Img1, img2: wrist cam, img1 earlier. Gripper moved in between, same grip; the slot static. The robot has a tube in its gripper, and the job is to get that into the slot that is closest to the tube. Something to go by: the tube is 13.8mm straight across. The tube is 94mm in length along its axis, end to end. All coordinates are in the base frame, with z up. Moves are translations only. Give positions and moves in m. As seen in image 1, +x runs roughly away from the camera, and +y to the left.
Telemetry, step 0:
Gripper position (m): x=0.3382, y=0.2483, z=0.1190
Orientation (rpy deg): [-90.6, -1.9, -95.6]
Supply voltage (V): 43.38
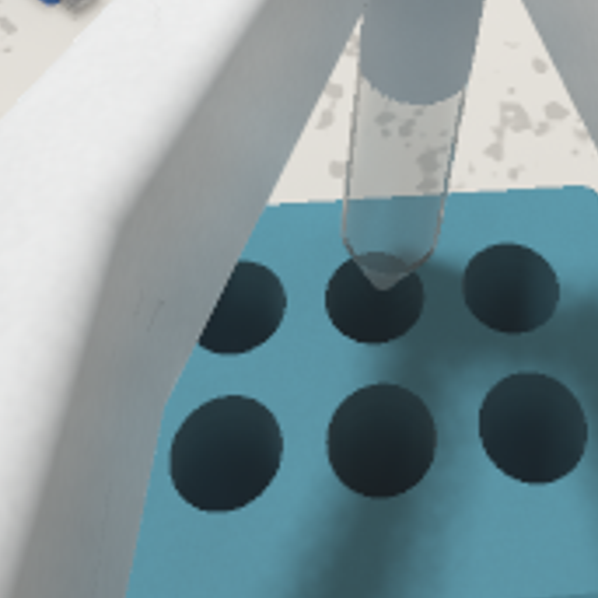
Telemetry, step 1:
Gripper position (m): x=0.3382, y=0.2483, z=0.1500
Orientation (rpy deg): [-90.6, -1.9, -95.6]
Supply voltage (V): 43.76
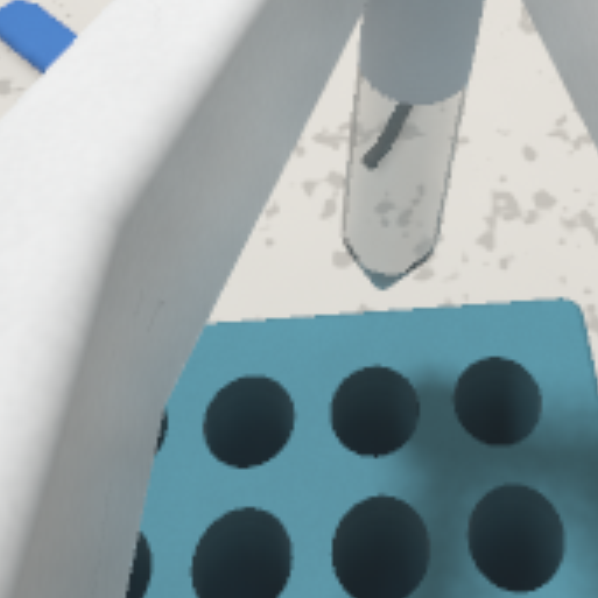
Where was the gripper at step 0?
x=0.3382, y=0.2483, z=0.1190
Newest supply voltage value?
43.76 V
